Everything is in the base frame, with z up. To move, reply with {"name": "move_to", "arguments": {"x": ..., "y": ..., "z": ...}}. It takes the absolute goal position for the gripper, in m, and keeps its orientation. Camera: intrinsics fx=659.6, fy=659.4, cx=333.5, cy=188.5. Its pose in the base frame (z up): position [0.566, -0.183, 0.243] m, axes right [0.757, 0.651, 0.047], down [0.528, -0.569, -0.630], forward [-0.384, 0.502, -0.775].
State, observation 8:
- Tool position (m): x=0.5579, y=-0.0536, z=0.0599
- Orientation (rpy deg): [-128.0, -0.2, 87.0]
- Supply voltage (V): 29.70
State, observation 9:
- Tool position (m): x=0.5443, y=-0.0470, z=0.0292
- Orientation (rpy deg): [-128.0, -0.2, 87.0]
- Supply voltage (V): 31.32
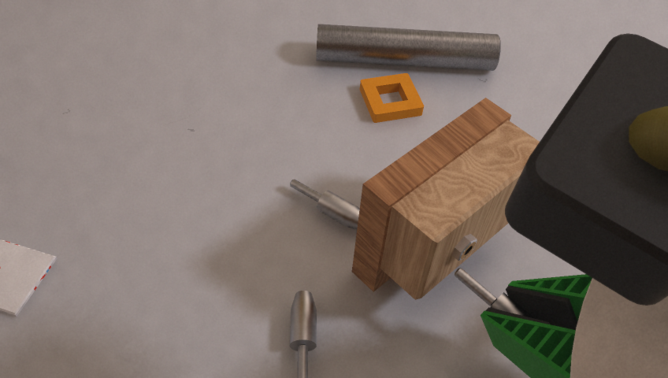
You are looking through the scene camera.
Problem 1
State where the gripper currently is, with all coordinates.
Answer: x=0.5443, y=-0.0470, z=0.0292

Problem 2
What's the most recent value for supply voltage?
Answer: 31.32 V
